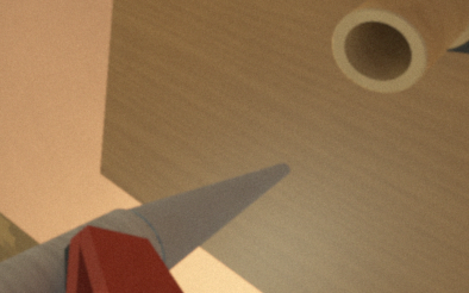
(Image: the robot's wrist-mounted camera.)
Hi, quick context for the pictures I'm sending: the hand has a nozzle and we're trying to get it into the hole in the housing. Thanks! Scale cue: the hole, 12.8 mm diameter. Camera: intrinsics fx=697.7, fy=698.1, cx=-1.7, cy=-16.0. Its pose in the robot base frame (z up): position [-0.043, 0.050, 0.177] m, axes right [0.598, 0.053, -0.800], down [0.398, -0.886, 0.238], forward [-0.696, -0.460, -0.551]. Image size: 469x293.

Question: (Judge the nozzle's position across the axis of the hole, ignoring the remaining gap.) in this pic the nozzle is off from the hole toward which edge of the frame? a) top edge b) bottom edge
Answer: b
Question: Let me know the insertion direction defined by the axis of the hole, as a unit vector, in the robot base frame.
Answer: [-0.13, -0.04, -0.99]
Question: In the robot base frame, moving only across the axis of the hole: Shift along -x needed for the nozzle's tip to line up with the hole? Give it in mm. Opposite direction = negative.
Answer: 3.5
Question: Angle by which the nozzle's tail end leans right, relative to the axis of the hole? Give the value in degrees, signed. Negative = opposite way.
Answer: -8.3
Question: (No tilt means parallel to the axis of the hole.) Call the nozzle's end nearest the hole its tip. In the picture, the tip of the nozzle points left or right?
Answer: right
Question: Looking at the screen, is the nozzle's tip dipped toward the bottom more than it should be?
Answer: Yes
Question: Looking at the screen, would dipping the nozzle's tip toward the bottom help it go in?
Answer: No
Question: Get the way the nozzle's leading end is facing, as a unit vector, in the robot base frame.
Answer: [0.02, -0.09, -1.00]
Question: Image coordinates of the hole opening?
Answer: (376, 51)
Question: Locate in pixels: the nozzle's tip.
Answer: (284, 168)
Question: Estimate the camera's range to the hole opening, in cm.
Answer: 16.2 cm
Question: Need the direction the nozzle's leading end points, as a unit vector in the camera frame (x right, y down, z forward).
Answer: [0.80, -0.15, 0.58]
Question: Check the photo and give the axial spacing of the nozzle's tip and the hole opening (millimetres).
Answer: 48.5
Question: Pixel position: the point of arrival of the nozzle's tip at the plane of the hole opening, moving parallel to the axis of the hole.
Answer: (391, 66)
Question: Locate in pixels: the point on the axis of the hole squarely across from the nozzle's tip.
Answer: (267, 147)
